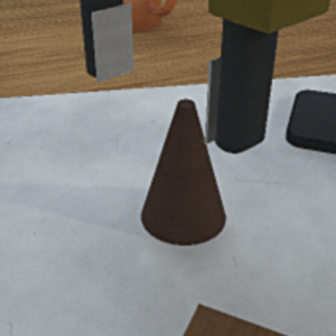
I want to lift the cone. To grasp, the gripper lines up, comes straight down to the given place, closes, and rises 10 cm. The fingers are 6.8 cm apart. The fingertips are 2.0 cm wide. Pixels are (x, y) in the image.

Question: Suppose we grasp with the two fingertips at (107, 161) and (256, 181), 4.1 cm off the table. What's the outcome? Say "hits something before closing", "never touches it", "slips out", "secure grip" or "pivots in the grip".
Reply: slips out
